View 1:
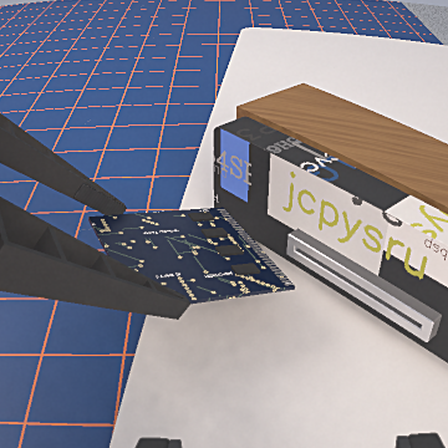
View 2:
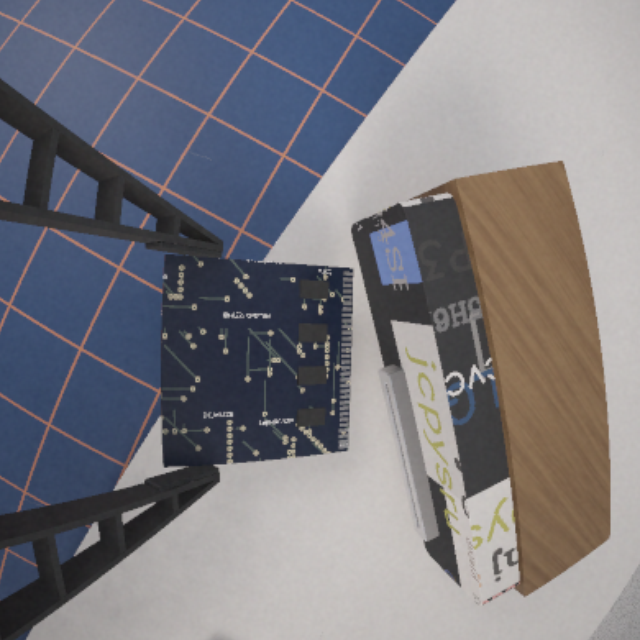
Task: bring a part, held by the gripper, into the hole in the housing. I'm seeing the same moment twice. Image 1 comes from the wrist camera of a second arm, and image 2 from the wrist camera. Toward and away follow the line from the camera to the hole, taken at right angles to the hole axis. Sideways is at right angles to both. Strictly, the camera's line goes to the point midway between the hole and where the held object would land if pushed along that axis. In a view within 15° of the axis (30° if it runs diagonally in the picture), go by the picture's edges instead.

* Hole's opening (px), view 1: (354, 285)
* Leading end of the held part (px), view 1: (256, 244)
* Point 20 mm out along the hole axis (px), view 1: (321, 309)
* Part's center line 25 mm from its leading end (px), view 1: (202, 249)
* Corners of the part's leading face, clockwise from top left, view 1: (224, 208), (294, 284), (293, 287), (224, 211)
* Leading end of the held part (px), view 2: (350, 361)
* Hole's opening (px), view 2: (403, 461)
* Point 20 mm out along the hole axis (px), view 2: (354, 480)
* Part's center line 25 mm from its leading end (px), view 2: (282, 363)
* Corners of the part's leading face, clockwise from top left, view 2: (351, 271), (353, 271), (348, 447), (346, 446)
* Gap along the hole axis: 10.7 mm
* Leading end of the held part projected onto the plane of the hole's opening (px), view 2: (378, 352)
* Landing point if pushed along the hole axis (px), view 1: (274, 234)
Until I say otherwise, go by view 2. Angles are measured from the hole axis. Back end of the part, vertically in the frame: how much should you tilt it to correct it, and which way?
10.9°, down
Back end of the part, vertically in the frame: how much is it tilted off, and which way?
10.9°, up
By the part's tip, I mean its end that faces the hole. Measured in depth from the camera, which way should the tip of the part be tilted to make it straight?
Toward the camera
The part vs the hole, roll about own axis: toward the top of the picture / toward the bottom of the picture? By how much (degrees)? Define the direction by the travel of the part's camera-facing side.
0.0°
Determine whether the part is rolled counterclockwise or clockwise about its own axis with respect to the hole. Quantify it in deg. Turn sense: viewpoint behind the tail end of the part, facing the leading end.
0.0°
